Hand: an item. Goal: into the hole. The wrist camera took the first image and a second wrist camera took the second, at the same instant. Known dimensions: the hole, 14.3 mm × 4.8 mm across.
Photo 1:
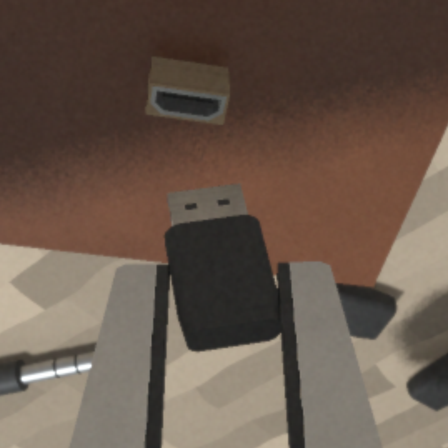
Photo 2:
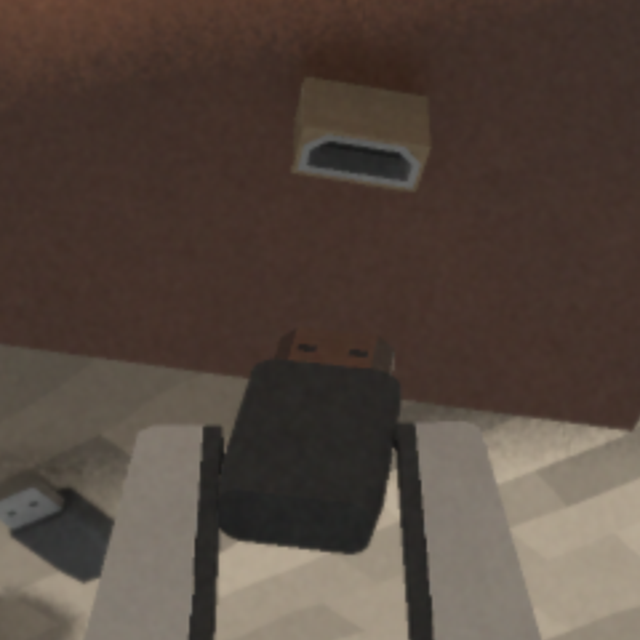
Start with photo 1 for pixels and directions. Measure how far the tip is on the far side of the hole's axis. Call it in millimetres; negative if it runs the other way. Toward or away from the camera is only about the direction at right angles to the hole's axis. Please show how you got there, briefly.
Photo 1: tip at (203, 194), hole at (187, 104)
Photo 2: tip at (337, 344), hole at (360, 160)
Let g be the gap along the axis, d the offset away from photo 1's camera, and s the offset to the right in photo 1
s ≈ 3.1 mm
In photo 1 it looks 16.9 mm out along the axis: 0.55 g + 0.84 d - 0.01 s = 16.9
In photo 2 it looks 22.0 mm out along the axis: 0.63 g - 0.78 d - 0.05 s = 22.0
Solving: g = 33.2 mm, d = -1.6 mm
Answer: -1.6
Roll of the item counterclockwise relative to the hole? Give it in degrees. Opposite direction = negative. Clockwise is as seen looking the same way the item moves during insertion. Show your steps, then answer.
Across its tip, its midline runs from (167, 199) to (239, 190)
Matched to the hole, that would run from (167, 194) to (238, 194)
So it's rolled about 11° counterclockwise
Answer: 11
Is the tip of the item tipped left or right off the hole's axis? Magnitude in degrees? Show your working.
Tip at (203, 194)
30 mm back along its center line: (232, 328)
If it were straight, that would be at (206, 311)
The difference has a component of 26.9 px right
At about 5.98 px/mm, that's 26.9 / 5.98 = 4.5 mm
Its tail end leans asin(4.5 / 30) = 9° that way, so its tip points left
Answer: left, 9°
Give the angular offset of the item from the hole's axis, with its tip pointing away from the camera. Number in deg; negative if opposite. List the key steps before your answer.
If it were straight, the item would be seen about 40° from end-on
It's seen about 50° from end-on
Its tail end leans 50 - 40 = 10° farther from the camera, so its tip points closer to the camera
Answer: -10
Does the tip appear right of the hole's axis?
yes
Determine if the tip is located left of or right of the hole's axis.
right
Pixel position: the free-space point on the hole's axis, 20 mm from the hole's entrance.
(187, 159)
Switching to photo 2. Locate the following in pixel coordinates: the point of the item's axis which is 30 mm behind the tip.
(295, 513)
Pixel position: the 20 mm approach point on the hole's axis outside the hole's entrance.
(362, 260)
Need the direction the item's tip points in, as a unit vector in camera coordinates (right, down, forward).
[0.17, -0.63, 0.75]
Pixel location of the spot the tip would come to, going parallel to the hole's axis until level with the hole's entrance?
(337, 169)
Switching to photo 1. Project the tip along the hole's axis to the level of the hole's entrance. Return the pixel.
(201, 98)
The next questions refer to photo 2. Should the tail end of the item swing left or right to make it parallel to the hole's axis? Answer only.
right
